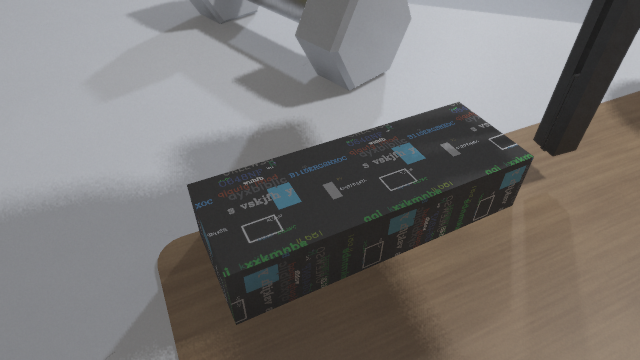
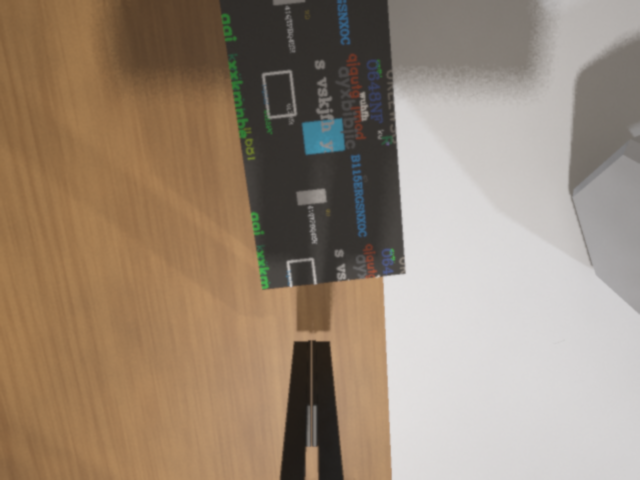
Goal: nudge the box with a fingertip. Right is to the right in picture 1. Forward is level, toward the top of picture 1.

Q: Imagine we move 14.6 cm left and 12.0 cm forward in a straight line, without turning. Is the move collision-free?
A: No
